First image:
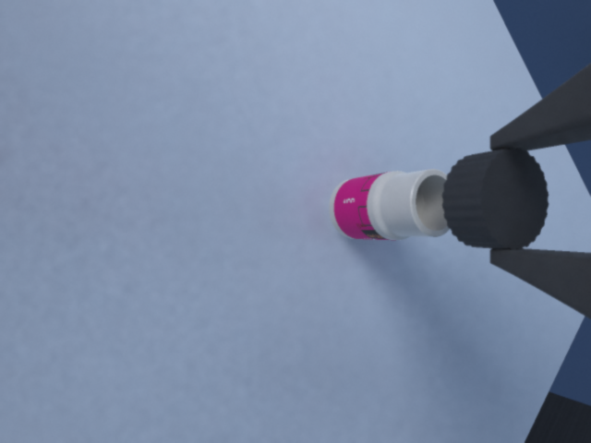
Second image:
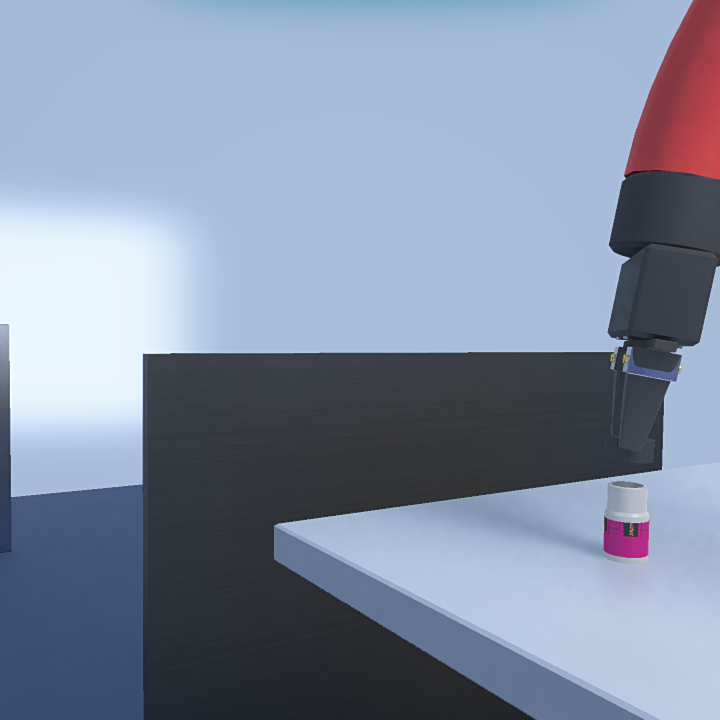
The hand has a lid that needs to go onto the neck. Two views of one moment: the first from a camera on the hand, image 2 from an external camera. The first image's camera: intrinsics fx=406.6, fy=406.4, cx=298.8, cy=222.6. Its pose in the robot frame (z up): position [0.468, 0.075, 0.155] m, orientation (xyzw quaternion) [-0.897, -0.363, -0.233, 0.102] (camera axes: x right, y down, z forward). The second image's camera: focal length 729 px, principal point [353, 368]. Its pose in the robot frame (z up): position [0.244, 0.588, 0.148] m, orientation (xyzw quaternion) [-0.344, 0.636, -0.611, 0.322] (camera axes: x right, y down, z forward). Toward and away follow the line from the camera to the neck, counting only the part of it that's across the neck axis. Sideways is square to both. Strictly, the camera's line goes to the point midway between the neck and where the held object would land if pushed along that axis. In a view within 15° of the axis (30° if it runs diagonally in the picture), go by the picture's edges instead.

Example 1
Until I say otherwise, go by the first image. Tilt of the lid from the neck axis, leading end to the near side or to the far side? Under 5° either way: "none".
none
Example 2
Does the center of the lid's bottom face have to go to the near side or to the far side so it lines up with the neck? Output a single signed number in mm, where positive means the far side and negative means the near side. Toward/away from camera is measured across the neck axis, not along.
0.2
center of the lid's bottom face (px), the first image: [476, 200]
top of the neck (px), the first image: [436, 202]
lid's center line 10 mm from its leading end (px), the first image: [503, 199]
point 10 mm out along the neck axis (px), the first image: [458, 201]
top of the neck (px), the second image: [627, 484]
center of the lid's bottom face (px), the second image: [628, 459]
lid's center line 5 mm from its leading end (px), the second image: [628, 451]
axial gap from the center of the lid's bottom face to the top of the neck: 17.1 mm
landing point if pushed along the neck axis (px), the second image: [627, 484]
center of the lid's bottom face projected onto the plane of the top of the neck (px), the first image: [435, 203]
